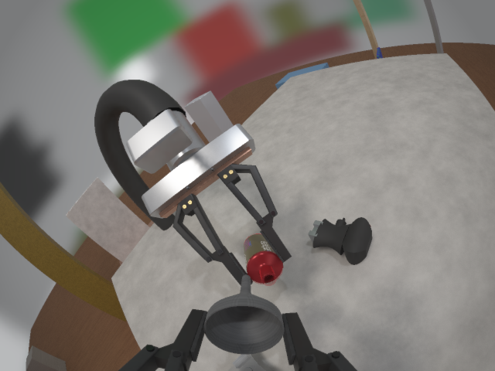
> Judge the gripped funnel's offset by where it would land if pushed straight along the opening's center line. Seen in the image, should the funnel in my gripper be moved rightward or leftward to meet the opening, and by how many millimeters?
Rightward, 20.6 mm
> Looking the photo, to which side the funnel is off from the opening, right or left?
Left
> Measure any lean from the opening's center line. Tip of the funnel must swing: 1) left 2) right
1
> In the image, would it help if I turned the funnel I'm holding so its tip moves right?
No
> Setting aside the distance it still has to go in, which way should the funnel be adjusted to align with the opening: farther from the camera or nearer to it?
Farther
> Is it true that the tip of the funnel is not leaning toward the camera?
No
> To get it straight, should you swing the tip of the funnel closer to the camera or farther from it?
farther
